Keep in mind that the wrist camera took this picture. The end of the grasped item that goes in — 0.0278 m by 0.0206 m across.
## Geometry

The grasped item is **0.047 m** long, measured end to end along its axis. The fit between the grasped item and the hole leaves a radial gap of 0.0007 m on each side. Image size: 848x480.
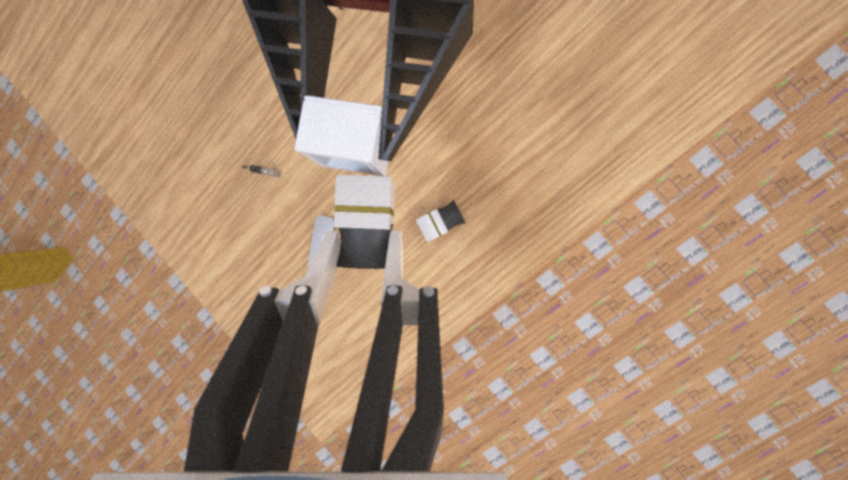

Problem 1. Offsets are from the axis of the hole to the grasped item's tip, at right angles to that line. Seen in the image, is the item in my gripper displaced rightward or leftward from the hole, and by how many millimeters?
Rightward, 13.3 mm

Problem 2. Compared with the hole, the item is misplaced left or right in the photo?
Right

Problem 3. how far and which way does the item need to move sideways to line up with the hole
13.3 mm left

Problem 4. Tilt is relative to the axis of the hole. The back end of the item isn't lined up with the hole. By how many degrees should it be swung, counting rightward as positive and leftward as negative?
-8°
